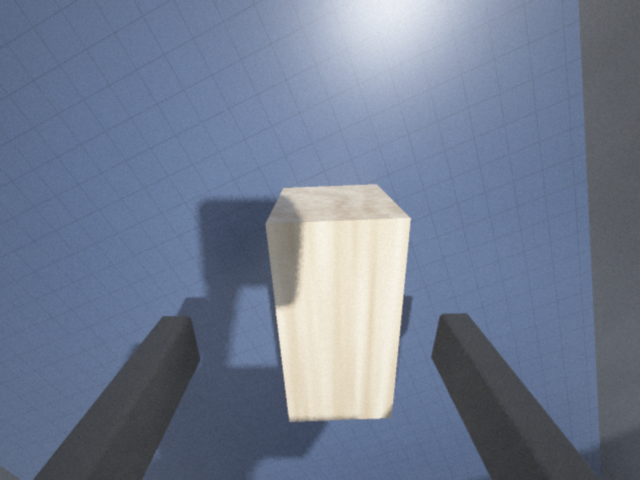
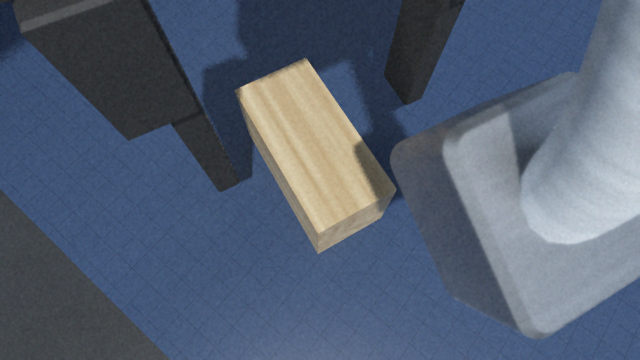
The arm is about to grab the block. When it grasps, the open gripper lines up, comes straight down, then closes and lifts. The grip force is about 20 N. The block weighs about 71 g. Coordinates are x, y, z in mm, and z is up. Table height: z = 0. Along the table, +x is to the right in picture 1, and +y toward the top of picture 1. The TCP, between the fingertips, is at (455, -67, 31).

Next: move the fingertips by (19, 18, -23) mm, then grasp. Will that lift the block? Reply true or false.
true
